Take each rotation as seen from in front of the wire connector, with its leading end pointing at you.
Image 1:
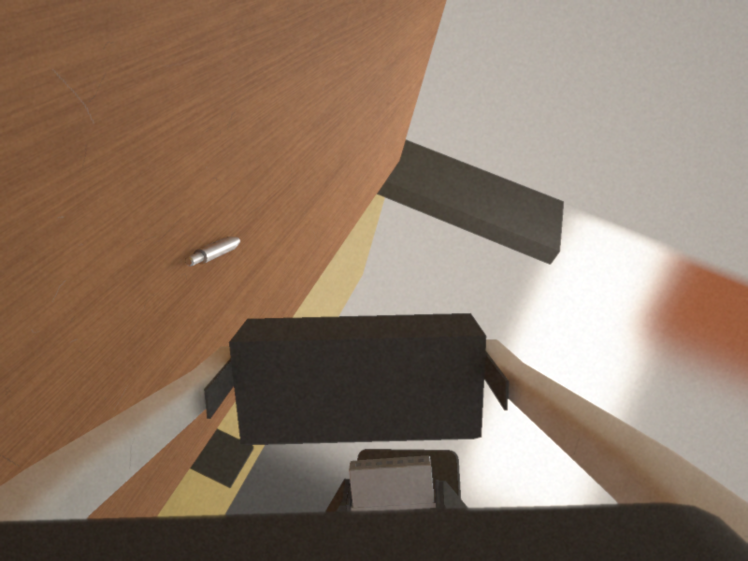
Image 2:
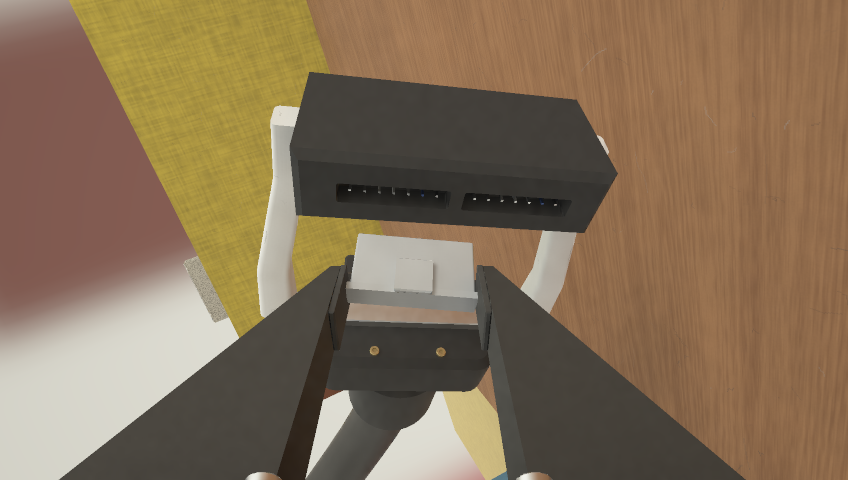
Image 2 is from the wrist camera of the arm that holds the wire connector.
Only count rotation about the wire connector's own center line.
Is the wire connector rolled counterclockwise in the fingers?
yes

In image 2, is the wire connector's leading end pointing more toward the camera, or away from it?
away

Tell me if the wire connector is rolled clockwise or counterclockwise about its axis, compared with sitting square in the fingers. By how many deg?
counterclockwise, 5.1°

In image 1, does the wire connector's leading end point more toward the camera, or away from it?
toward
